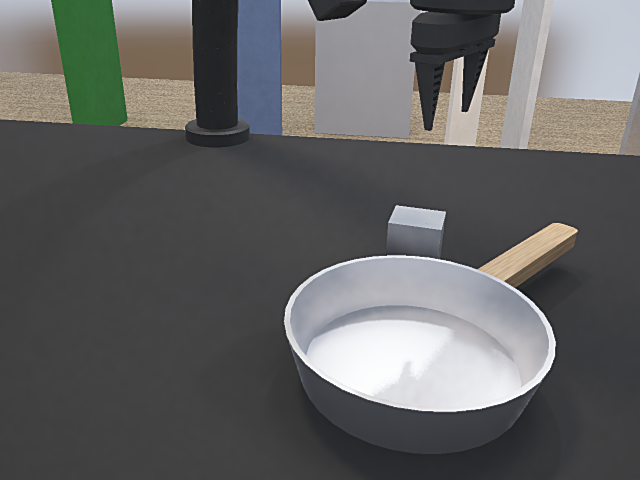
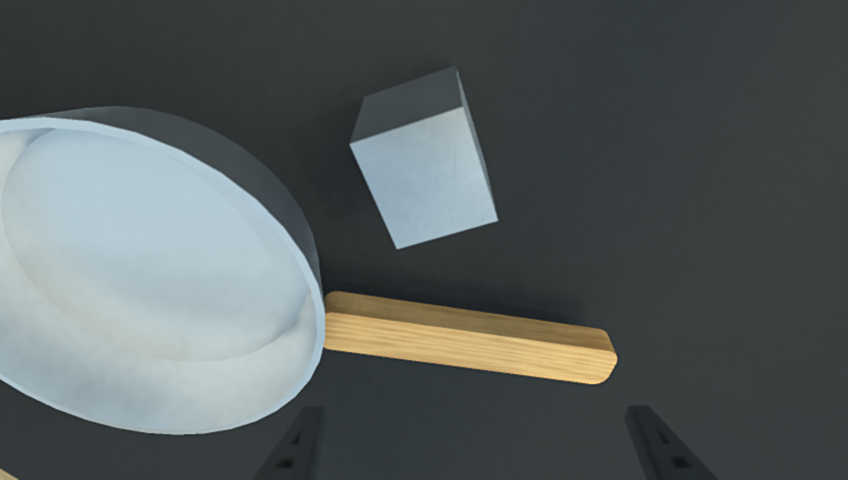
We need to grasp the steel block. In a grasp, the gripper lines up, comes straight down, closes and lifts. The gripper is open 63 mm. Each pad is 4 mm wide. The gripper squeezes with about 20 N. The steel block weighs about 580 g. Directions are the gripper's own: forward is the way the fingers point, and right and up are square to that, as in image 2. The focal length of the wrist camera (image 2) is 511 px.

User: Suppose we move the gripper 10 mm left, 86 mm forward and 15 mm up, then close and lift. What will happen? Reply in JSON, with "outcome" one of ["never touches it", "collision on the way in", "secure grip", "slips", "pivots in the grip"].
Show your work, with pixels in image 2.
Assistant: Open fingertips: (333, 170) and (520, 169)
Their height above the table: 41 mm
Way in: clear.
The fingers overlap it by 5 mm from their tips.
Width at the pads: 40 mm
Once gripped, the pads press on it about 20° from head-on.
Weight: about 580 g
Center of mass: (427, 154), 3 mm horizontally from the middle of where it's gripped
The pads can hold that.
Answer: {"outcome": "secure grip"}

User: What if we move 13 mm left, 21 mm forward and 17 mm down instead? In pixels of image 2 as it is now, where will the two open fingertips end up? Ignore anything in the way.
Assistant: (296, 387) and (535, 387)

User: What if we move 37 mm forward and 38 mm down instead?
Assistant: (359, 392) and (561, 391)

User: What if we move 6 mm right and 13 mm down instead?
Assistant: (361, 450) and (641, 450)

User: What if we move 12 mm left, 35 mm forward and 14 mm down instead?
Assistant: (312, 341) and (533, 340)
